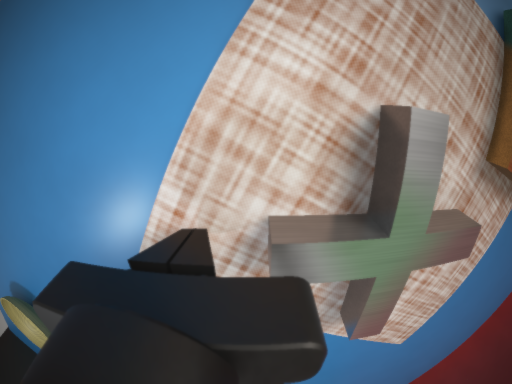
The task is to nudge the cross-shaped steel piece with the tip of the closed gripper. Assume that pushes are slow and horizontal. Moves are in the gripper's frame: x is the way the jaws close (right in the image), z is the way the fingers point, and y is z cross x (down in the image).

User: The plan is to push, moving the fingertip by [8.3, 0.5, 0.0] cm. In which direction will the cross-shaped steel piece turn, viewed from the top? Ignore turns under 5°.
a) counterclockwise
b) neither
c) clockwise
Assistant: b

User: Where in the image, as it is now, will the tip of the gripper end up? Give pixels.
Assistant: [327, 240]
